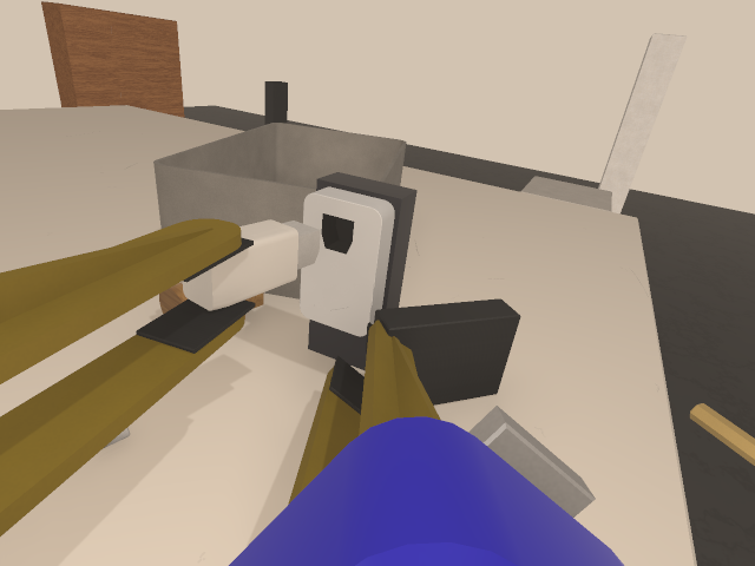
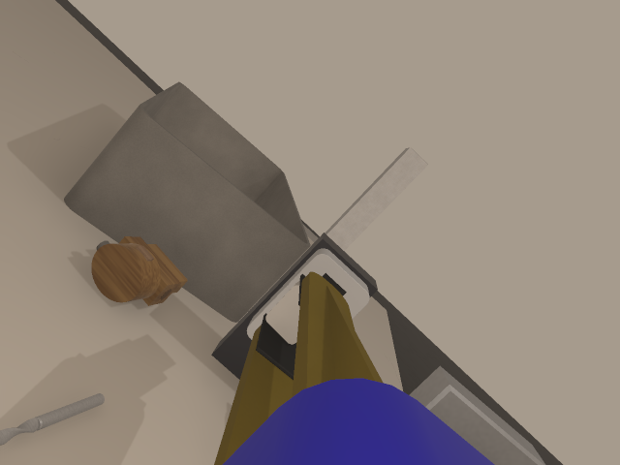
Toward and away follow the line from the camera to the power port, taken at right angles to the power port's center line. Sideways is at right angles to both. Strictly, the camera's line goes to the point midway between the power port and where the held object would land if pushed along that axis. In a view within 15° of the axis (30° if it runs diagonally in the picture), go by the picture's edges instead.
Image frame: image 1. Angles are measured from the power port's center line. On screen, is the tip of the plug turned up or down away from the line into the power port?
down

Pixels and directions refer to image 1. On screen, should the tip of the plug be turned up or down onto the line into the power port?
up

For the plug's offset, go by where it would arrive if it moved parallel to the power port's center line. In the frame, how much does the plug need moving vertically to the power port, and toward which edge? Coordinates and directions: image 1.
3 mm, toward the bottom edge

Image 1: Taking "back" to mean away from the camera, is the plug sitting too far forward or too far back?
too far back

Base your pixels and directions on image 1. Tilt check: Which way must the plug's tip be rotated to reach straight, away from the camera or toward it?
The tip must be rotated 7° away from the camera.

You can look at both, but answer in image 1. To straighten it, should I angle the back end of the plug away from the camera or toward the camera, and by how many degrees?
Toward the camera, 7 degrees

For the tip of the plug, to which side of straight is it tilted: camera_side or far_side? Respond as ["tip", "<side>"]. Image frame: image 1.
["tip", "camera_side"]
